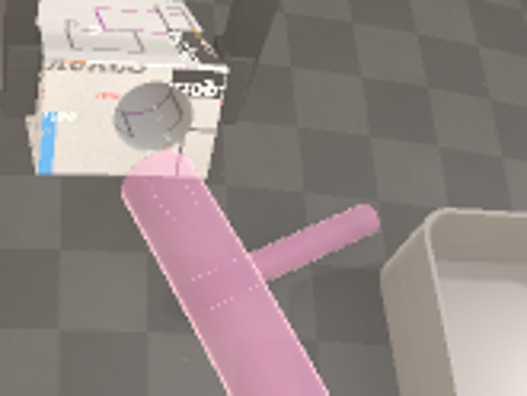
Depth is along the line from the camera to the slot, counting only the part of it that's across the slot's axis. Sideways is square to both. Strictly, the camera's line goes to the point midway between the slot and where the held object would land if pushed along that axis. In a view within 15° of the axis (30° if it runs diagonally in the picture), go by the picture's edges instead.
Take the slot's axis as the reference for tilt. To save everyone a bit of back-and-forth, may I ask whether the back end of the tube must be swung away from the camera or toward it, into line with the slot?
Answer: Toward
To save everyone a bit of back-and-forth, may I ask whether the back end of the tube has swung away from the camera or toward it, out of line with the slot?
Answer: Away
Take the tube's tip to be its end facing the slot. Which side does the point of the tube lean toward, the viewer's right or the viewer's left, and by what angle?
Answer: The viewer's left, 7°
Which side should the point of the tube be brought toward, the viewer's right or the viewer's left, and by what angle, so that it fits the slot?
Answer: The viewer's right, 7°
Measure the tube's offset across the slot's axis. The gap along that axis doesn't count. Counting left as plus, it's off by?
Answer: 4.4 mm
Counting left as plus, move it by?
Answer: -4.4 mm
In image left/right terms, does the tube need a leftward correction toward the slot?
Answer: No
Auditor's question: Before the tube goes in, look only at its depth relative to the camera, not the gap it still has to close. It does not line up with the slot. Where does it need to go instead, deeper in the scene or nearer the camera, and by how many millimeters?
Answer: Nearer the camera, 5.4 mm
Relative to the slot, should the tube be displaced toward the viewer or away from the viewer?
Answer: Toward the viewer
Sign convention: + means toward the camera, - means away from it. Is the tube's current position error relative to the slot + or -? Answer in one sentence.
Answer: The error is -.
